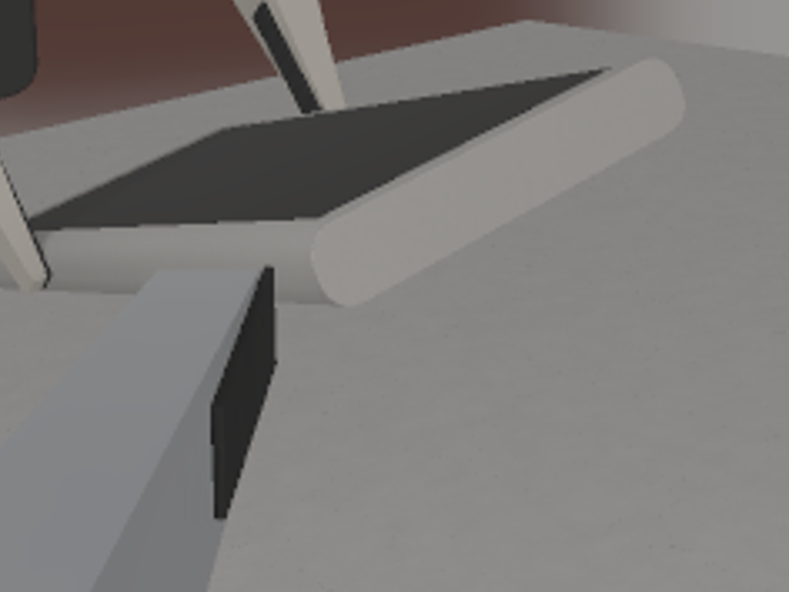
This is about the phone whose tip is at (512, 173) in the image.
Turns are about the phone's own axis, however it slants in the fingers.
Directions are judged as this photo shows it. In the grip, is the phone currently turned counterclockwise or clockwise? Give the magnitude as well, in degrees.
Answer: 8° counterclockwise
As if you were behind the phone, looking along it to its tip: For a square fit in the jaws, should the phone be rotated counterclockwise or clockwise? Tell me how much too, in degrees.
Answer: 8° counterclockwise
